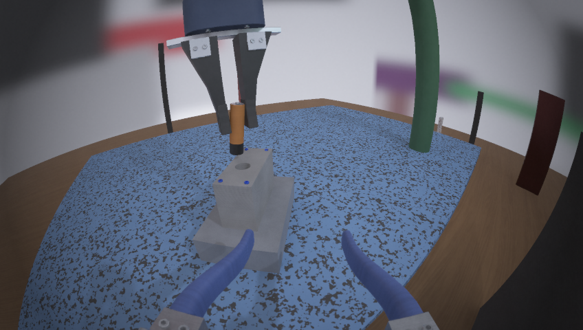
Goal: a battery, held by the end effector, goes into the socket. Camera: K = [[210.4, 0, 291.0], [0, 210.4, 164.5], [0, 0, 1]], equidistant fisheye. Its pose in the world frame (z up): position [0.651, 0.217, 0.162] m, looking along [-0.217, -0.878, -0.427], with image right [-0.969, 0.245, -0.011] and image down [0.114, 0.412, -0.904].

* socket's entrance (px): (242, 166)
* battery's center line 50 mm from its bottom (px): (237, 103)
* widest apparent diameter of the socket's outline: 16 px
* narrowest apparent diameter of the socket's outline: 7 px
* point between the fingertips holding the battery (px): (238, 129)
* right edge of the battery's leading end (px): (243, 152)
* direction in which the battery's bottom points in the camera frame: [-0.11, 0.89, 0.44]
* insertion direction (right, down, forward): [0.01, 0.90, 0.43]
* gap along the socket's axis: 8 mm
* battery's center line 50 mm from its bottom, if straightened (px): (231, 103)
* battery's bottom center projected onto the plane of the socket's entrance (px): (237, 159)

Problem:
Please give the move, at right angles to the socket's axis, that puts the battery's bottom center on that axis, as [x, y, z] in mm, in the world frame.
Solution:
[-5.0, 17.9, 0.0]

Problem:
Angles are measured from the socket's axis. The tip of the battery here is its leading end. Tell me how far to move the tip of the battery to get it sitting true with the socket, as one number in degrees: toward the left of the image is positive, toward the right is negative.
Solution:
-6°

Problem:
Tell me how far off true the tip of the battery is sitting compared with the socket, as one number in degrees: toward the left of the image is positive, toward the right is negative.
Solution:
6°

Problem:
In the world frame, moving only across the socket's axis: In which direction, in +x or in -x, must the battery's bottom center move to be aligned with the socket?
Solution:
-x

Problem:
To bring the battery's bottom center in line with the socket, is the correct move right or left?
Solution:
right

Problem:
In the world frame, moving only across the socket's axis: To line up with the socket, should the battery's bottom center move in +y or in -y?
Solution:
+y

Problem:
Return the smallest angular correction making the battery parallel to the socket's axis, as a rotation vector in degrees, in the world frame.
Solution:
[2, 6, 0]

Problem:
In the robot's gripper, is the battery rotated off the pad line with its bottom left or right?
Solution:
left

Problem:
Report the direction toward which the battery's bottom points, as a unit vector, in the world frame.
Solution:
[0.11, -0.04, -0.99]

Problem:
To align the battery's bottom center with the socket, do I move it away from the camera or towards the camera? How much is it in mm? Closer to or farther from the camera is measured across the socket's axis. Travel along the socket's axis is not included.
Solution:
Can't tell exactly from this view: somewhere between 26 mm towards and 16 mm towards. I'd look again from closer, or from another side.
